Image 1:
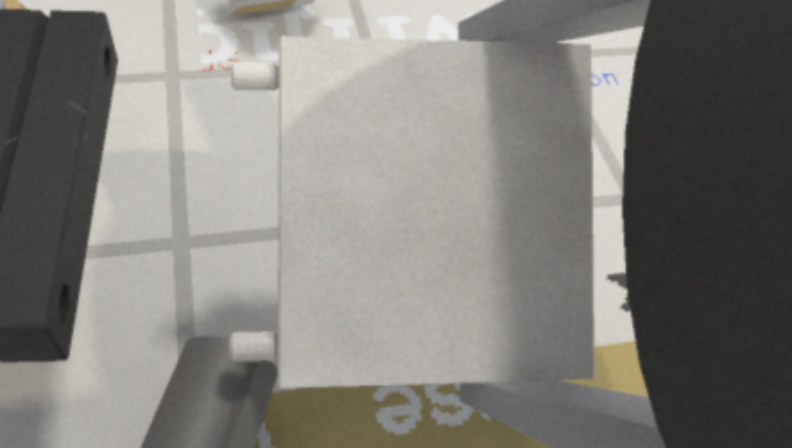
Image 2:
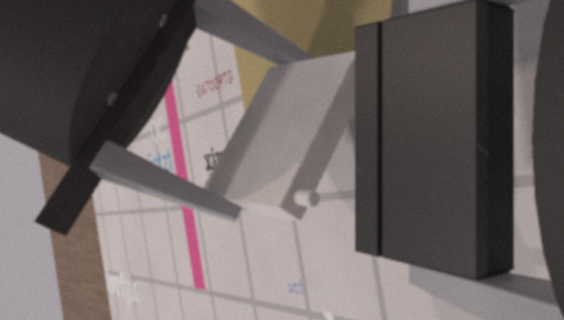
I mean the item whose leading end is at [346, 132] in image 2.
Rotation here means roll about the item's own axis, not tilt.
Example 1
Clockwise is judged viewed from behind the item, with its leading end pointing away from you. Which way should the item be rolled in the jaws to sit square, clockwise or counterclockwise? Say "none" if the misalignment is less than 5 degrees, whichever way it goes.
none
